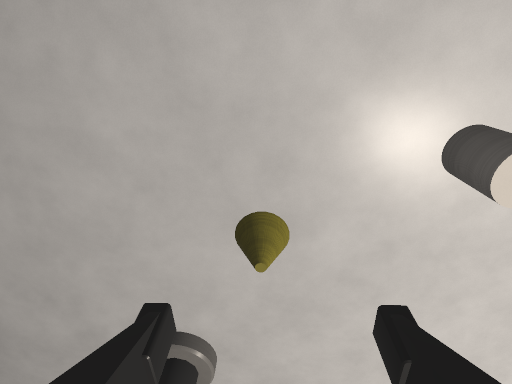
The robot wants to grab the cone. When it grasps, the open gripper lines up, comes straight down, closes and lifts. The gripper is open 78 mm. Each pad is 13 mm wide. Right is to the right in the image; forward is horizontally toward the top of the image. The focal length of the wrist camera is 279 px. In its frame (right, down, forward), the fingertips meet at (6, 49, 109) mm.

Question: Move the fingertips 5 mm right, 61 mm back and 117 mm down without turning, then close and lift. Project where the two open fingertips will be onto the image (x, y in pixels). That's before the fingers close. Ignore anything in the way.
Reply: (229, 256) and (320, 256)

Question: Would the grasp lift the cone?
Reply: Yes.
